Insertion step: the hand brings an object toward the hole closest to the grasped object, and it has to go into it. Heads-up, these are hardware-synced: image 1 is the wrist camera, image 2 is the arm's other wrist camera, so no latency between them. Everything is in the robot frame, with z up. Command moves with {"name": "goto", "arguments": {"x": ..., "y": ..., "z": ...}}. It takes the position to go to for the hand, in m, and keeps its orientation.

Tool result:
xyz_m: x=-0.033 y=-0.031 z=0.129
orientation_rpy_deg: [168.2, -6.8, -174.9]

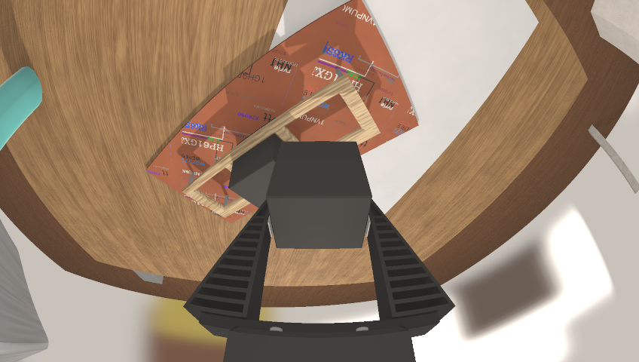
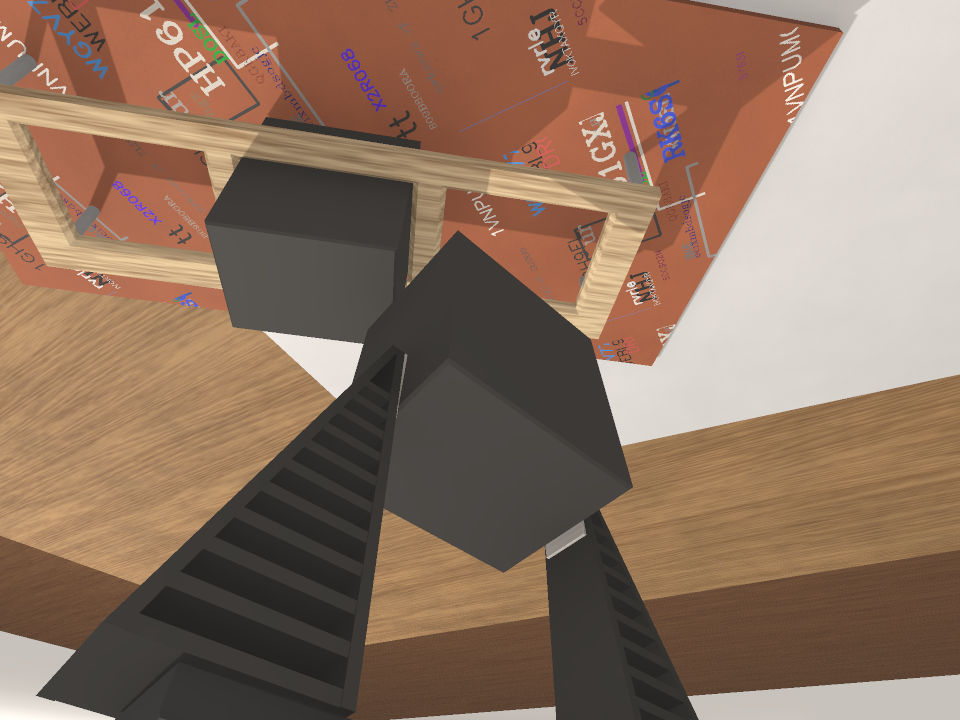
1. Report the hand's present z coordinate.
0.129 m

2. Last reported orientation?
[168.2, -6.8, -174.9]
